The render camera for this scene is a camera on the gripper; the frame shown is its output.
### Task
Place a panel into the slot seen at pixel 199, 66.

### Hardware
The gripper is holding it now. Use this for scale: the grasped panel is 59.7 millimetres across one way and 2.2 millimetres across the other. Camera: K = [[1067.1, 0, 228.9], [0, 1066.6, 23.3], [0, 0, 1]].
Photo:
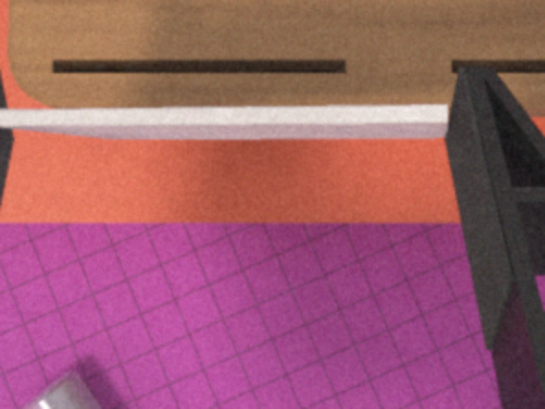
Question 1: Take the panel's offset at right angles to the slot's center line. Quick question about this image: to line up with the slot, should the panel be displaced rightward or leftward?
It should be displaced leftward.

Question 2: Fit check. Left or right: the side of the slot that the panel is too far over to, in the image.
Right

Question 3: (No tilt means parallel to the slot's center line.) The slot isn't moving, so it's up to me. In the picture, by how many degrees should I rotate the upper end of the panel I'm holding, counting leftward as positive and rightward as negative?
-11°

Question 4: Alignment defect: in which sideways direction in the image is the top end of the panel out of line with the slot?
Left

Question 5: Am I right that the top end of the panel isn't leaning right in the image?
Yes

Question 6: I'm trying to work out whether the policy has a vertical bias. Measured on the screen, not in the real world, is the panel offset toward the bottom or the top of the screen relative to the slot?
Bottom
